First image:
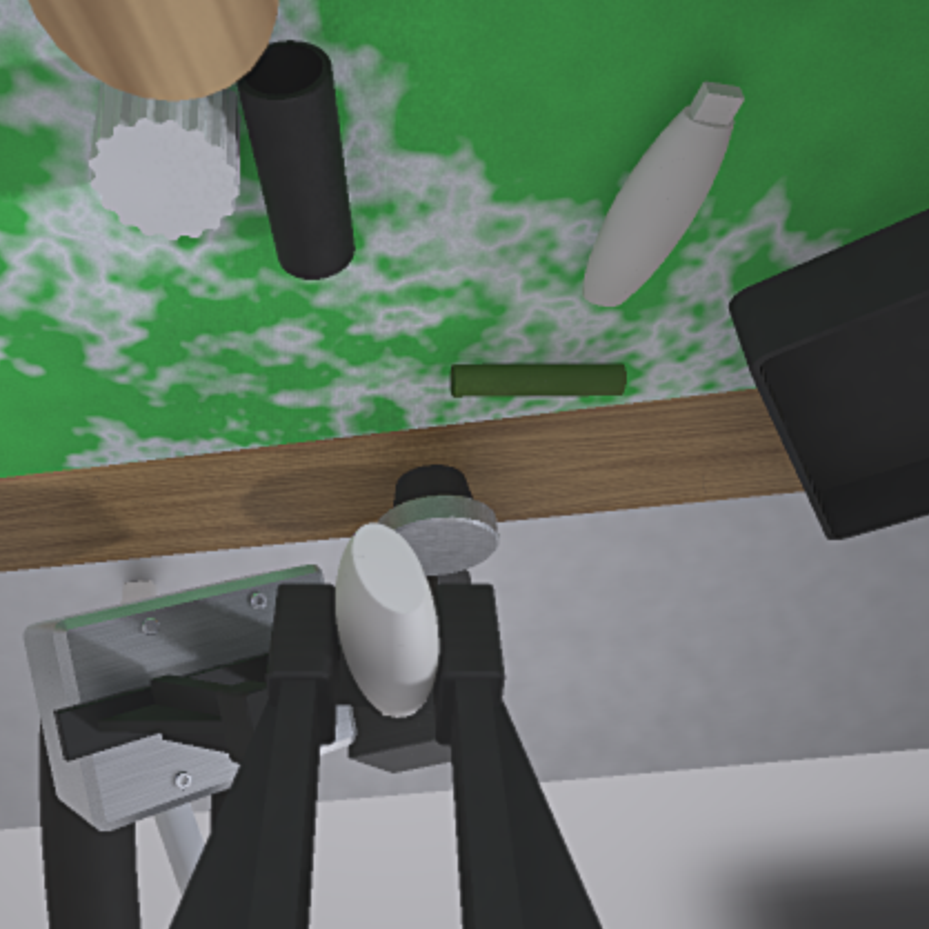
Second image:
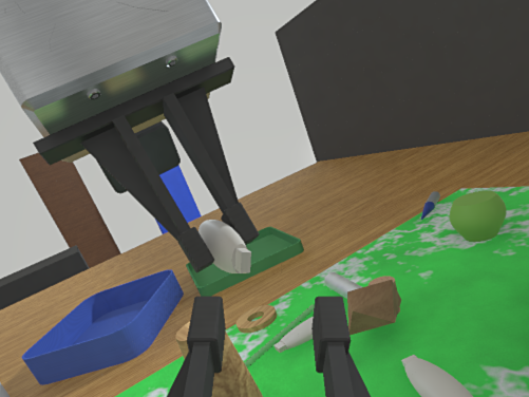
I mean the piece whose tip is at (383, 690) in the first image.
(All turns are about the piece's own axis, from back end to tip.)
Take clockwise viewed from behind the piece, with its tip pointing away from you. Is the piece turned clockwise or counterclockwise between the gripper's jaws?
Counterclockwise
